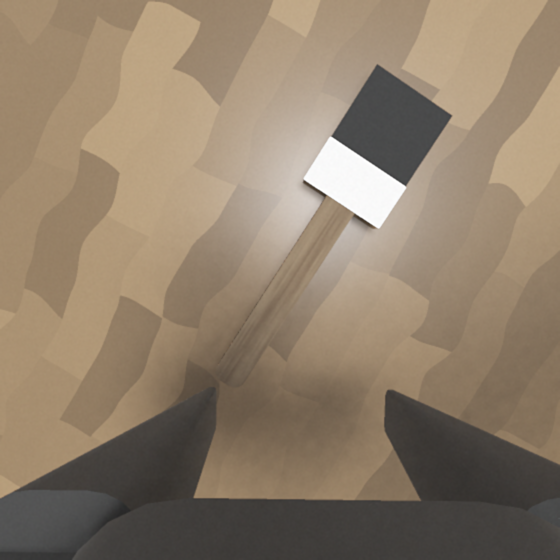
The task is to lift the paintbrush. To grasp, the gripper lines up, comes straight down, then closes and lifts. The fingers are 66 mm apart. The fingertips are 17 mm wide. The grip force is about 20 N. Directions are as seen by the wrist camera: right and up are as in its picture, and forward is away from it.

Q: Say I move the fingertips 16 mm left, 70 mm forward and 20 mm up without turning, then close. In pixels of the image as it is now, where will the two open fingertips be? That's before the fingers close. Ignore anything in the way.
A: (210, 332) and (324, 334)

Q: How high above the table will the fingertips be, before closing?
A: 6 mm

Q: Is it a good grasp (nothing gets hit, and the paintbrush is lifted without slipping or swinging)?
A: Yes.

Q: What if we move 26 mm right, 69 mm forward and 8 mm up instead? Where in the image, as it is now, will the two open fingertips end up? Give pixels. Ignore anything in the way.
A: (282, 354) and (397, 355)

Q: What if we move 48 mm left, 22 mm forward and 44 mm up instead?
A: (118, 292) and (264, 295)

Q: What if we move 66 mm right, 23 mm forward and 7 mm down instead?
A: (370, 406) and (514, 408)

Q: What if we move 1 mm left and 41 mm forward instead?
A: (227, 380) and (359, 382)
